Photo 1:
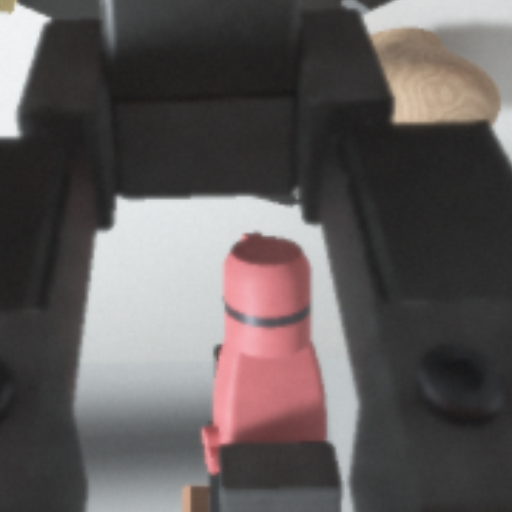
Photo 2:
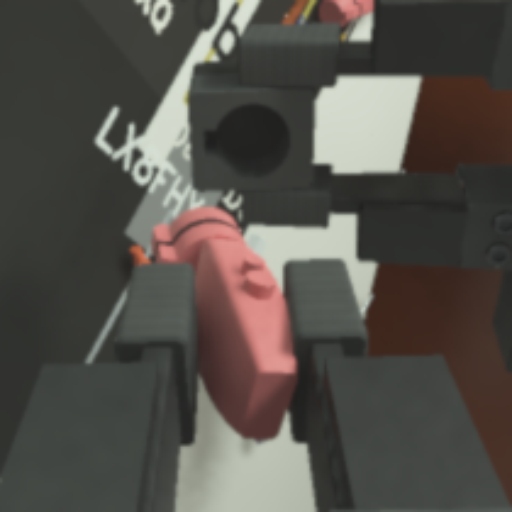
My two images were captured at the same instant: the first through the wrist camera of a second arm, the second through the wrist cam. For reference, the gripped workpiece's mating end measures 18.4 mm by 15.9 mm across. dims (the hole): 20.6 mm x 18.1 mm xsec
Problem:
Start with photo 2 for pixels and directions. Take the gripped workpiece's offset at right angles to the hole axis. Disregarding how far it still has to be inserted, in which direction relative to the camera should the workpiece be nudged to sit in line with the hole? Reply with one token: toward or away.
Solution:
toward
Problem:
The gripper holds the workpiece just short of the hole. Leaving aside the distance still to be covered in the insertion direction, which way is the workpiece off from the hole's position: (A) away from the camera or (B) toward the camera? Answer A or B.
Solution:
A
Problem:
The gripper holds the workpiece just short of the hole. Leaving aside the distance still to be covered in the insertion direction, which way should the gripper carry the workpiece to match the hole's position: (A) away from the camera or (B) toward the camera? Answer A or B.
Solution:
B
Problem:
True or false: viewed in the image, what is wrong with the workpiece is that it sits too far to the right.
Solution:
False
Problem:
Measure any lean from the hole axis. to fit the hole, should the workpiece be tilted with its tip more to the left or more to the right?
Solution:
right
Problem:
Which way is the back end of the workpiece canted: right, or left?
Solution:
It's canted right.
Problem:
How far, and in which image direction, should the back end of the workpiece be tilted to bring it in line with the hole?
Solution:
12° to the left
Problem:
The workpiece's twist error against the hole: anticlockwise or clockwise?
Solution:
The twist error is clockwise.
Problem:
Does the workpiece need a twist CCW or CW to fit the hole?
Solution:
It needs a 15° twist CCW.
